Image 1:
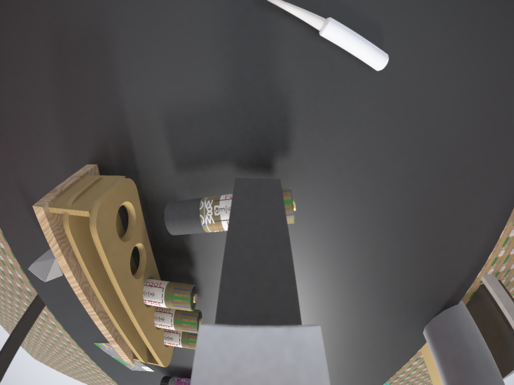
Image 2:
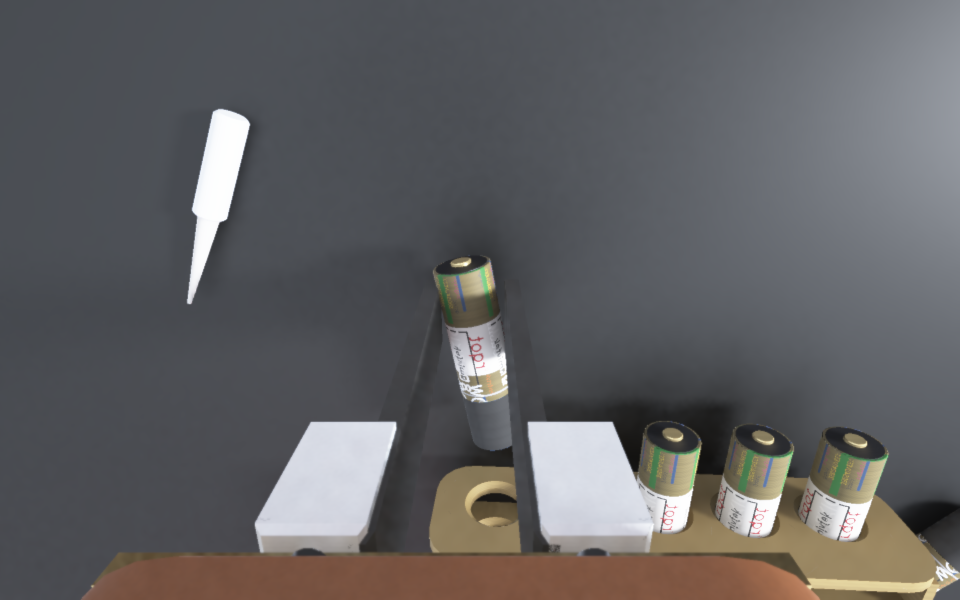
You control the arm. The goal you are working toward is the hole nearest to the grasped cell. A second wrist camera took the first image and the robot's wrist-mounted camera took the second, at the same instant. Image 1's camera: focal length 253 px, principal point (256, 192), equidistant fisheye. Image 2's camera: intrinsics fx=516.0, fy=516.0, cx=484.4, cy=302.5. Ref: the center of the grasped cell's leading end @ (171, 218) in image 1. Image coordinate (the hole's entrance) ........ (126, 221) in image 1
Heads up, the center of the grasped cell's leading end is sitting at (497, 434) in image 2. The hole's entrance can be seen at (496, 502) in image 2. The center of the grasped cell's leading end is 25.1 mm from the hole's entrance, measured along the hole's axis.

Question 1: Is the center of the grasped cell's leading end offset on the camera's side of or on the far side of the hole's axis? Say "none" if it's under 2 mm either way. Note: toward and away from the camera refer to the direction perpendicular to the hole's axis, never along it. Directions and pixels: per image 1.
far side
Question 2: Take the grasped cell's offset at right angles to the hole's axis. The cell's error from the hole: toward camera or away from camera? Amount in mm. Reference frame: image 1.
Away from camera, 6 mm.
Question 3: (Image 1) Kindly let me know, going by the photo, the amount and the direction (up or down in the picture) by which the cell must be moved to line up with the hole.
Down, 4 mm
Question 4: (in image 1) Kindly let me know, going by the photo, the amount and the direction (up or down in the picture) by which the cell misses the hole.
Up, 4 mm
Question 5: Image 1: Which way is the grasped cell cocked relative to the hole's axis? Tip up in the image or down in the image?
down
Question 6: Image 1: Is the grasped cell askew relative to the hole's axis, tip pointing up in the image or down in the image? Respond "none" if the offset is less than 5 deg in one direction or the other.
down
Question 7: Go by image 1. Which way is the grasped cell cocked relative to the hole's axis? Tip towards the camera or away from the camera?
away
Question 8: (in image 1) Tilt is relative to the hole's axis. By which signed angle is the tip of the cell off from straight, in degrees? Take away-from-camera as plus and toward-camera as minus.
+6°
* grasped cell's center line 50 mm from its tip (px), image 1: (262, 208)
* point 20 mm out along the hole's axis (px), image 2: (496, 458)
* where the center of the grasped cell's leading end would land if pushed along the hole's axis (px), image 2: (497, 489)
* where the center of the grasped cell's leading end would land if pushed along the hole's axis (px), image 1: (131, 215)
